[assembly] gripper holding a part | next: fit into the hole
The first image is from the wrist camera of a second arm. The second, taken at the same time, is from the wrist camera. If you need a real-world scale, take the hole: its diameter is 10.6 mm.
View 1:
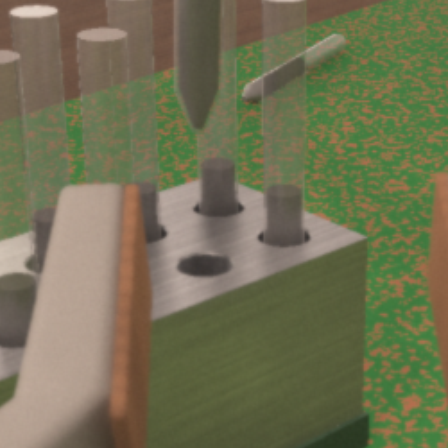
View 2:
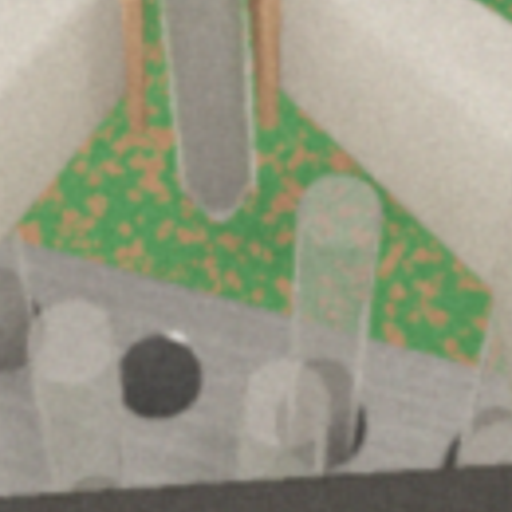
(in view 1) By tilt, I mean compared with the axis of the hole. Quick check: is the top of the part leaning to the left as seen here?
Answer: No.
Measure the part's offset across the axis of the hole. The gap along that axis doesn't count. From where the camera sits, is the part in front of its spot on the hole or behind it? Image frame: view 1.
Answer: in front
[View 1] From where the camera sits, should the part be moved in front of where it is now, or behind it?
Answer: behind
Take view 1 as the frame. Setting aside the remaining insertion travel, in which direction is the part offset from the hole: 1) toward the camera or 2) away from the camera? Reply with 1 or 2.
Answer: 1
